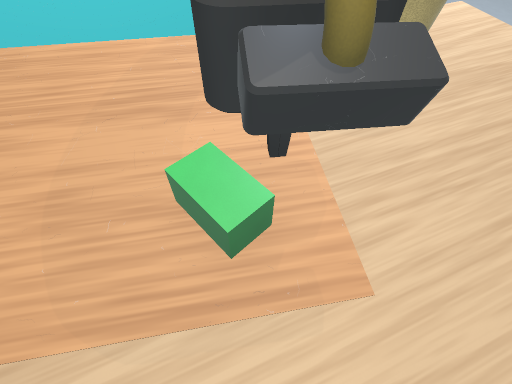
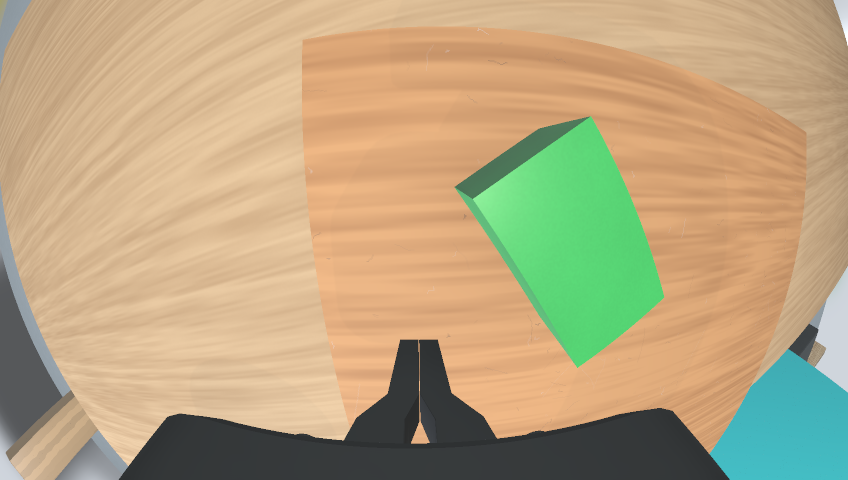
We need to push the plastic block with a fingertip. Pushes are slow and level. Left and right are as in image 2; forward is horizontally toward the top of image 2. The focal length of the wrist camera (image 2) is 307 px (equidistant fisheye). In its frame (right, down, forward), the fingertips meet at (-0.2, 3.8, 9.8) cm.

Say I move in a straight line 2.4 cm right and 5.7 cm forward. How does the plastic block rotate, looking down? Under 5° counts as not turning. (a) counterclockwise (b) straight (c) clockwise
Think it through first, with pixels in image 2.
The push goes from (419, 353) to (501, 177).
In image 2, it goes mostly up.
The center of mass is at (563, 240).
The push's line passes left of the center of mass.
Pushing up, left of the center of mass, turns it clockwise.
Answer: c

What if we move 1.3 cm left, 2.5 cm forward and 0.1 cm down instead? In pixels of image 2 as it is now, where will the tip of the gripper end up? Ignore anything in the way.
(374, 283)

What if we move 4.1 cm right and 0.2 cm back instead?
(535, 352)
